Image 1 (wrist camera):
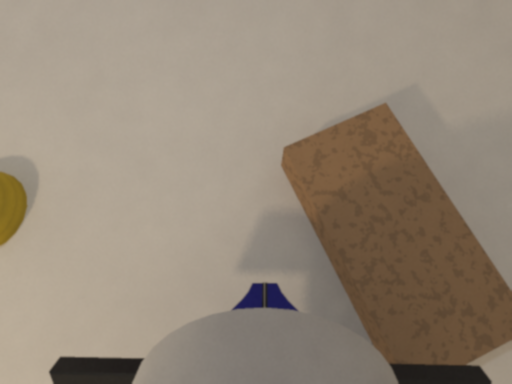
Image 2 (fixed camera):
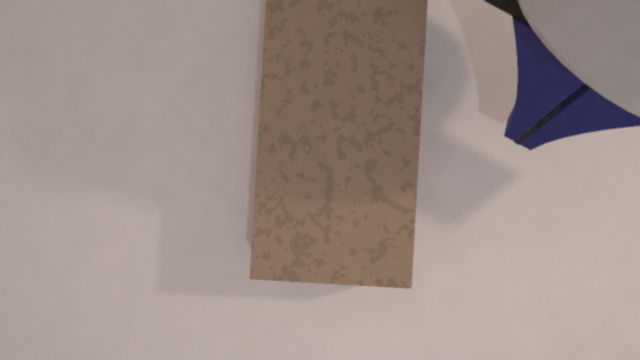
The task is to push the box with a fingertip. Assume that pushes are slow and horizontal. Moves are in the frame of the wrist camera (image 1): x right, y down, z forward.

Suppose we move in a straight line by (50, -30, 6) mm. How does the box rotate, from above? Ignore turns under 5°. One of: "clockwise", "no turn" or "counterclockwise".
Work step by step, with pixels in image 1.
The push goes from (264, 291) to (364, 227).
In image 1, it goes mostly right.
The center of mass is at (385, 232). Projected to the push's height, it's at (392, 230).
The push's line passes above the center of mass.
Pushing right, above the center of mass, turns it clockwise.
Answer: clockwise

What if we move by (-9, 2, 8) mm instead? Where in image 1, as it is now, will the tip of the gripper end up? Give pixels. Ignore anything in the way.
(246, 290)

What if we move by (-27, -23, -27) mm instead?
(195, 258)

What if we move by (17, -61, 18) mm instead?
(295, 167)
